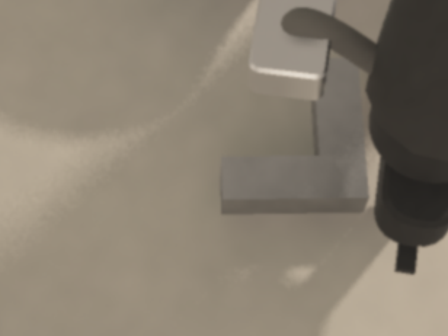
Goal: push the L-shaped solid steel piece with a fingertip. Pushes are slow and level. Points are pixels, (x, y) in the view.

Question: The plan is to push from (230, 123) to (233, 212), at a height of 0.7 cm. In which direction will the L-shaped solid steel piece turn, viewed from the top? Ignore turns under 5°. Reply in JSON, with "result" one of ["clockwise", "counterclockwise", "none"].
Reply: {"result": "counterclockwise"}
